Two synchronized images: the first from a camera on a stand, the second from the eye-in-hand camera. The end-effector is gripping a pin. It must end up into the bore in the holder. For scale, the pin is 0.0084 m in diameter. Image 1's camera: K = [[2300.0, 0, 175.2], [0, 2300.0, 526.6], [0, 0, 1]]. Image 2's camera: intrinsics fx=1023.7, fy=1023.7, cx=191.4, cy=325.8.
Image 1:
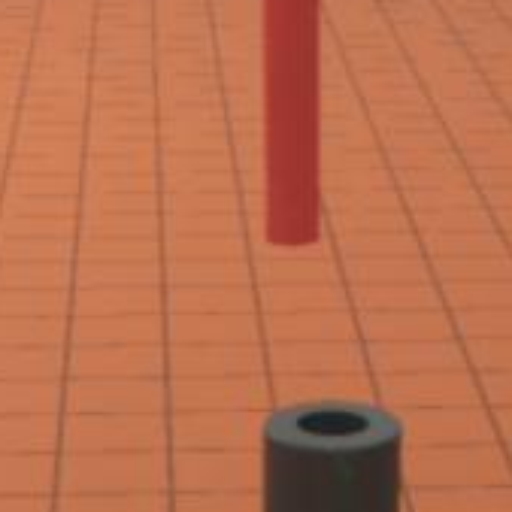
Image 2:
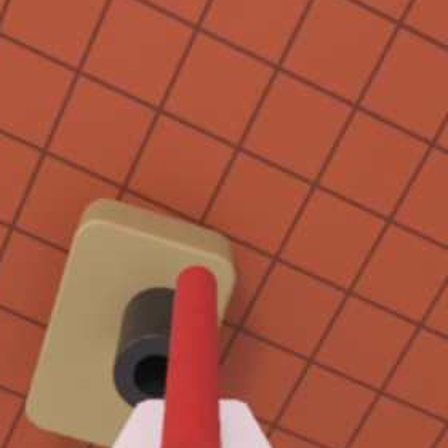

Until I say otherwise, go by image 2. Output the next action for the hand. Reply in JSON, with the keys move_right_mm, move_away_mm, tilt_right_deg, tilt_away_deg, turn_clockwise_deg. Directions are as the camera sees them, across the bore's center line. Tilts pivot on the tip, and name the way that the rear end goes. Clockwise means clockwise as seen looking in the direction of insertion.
{"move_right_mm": -7.8, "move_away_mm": 28.7, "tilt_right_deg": 1, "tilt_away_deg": 0, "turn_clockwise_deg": 0}
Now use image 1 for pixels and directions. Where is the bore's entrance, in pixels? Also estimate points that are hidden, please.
[332, 423]
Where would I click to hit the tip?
[292, 238]
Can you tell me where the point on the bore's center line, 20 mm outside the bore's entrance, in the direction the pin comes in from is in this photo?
[334, 288]
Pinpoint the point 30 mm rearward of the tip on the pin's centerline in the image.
[291, 39]
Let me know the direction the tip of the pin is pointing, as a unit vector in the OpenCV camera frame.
[0.03, 0.92, 0.40]
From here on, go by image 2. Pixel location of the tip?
[196, 285]
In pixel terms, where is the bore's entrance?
[156, 375]
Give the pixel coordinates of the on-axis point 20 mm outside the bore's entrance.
[153, 414]
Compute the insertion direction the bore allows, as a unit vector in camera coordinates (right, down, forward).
[0.00, -0.36, 0.93]
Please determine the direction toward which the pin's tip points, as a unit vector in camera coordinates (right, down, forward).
[0.02, -0.36, 0.93]
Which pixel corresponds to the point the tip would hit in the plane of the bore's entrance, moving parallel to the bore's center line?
[196, 257]
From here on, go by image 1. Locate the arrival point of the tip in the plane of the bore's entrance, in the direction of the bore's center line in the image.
[291, 356]
